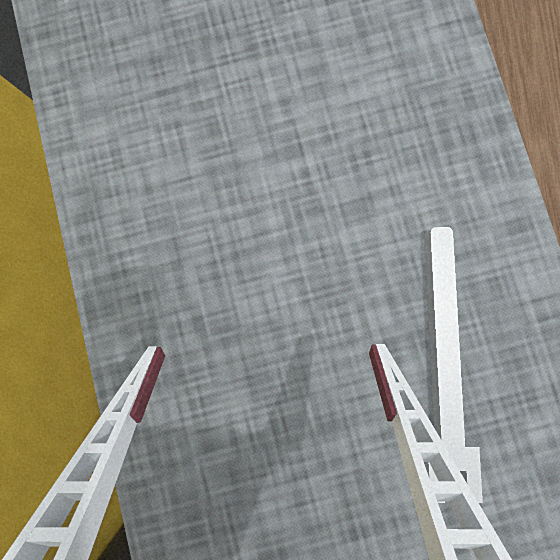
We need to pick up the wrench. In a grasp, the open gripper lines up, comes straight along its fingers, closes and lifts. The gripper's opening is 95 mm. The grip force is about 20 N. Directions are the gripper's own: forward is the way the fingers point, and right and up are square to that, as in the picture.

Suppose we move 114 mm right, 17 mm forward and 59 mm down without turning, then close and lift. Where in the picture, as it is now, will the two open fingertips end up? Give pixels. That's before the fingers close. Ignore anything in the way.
(375, 380) and (527, 379)

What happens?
It's held firmly, and lifts cleanly.
